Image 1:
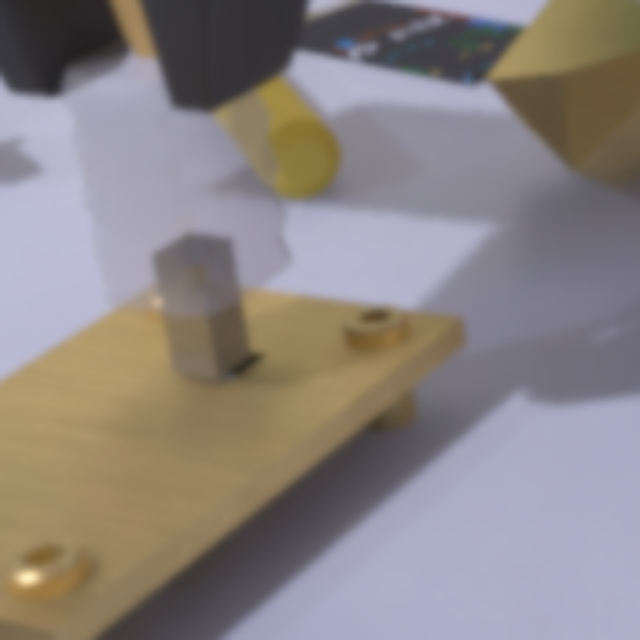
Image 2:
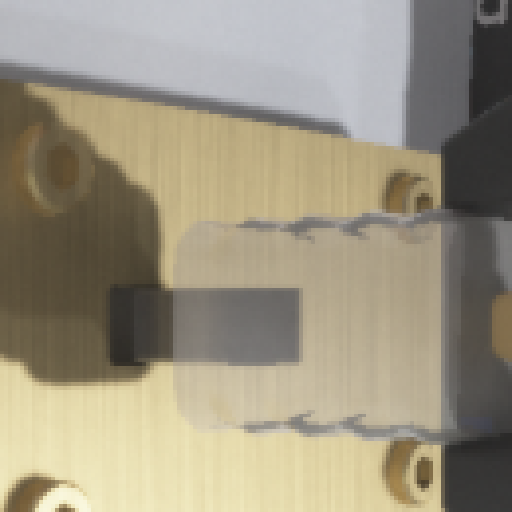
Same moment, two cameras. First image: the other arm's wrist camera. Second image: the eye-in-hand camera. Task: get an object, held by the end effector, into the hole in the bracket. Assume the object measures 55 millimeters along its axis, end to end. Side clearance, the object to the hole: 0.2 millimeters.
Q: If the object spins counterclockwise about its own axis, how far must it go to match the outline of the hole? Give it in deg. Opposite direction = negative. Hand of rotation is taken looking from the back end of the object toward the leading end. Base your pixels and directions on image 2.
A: 0
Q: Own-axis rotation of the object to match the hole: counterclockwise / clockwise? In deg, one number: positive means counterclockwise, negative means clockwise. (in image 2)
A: 0
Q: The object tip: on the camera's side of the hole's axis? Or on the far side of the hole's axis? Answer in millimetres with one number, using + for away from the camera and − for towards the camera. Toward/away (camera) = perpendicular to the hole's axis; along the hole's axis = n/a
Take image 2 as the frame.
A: 1
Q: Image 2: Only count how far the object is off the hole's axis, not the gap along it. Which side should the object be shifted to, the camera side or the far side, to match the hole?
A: The camera side, 1 mm.
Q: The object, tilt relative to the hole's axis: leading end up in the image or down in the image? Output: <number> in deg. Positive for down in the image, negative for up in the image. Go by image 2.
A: 0
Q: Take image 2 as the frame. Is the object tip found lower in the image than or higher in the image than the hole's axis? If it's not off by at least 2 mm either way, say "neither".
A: neither
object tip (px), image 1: [212, 364]
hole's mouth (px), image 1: [224, 364]
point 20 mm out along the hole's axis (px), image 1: [187, 150]
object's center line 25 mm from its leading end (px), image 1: [165, 93]
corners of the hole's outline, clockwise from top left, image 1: [178, 374], [219, 346], [269, 354], [229, 382]
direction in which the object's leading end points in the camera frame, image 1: [0.11, 0.96, 0.25]
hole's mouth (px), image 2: [137, 325]
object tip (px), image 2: [158, 326]
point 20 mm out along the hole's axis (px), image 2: [364, 325]
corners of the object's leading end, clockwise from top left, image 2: [132, 289], [183, 290], [183, 361], [132, 363]
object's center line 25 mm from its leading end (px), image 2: [454, 326]
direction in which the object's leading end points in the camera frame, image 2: [-0.89, 0.00, 0.46]
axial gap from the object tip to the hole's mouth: 1 mm
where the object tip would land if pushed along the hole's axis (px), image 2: [151, 326]
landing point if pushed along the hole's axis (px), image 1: [213, 371]
